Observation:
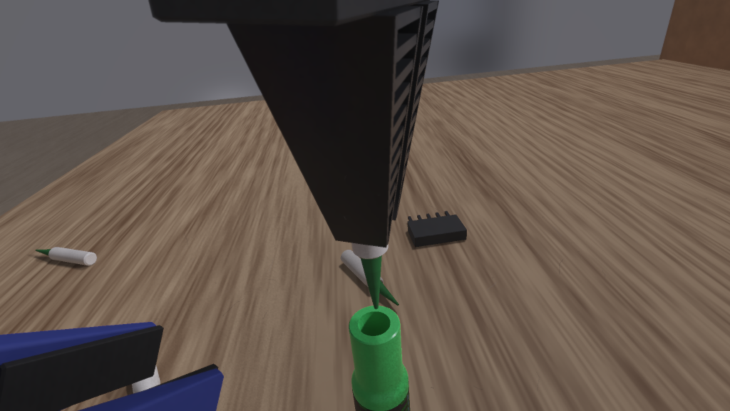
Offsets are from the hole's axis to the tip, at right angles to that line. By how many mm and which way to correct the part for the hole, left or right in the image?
1.2 mm left

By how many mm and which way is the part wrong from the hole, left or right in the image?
1.2 mm right

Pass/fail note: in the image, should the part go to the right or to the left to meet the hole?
To the left

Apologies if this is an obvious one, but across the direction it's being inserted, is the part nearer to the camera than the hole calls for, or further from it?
nearer

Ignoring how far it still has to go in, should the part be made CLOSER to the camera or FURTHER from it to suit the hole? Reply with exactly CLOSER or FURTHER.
FURTHER
